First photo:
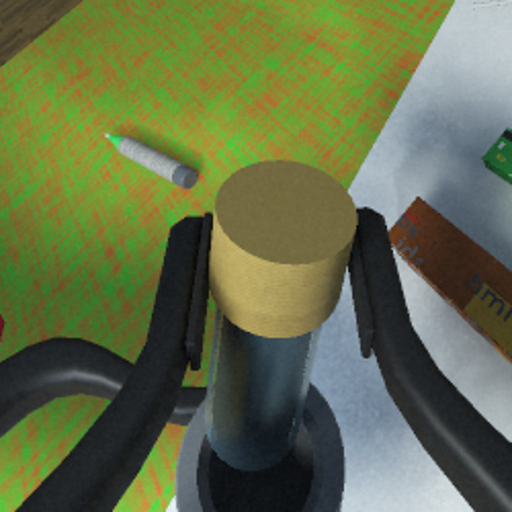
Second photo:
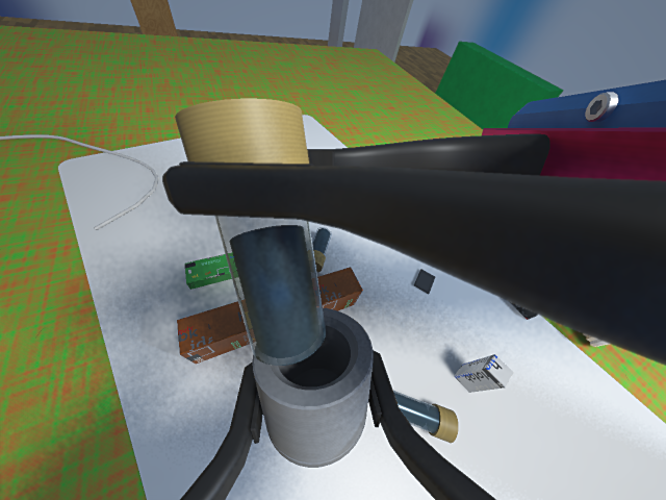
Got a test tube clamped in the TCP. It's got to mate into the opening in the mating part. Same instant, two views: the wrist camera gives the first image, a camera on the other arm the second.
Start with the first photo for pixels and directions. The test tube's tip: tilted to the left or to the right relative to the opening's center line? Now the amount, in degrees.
left, 9 deg

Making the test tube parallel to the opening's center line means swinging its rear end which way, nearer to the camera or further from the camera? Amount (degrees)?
nearer, 7 deg

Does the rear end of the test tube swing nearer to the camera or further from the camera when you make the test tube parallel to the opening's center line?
nearer

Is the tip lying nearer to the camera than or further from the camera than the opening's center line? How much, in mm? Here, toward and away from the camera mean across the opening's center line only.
further, 5.3 mm

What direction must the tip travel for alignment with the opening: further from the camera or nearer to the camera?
nearer
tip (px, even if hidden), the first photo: (252, 414)
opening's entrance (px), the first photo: (261, 459)
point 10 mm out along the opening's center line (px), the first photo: (259, 432)
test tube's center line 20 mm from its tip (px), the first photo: (265, 334)
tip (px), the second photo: (290, 340)
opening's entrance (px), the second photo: (313, 346)
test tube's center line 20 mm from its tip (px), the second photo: (273, 260)
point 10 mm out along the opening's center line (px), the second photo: (312, 314)
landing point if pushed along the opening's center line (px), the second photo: (291, 349)
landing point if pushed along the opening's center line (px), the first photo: (253, 422)

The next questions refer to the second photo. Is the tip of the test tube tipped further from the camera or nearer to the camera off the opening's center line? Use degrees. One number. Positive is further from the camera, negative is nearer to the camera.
-10

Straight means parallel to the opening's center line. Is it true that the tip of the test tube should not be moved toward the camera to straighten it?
Yes
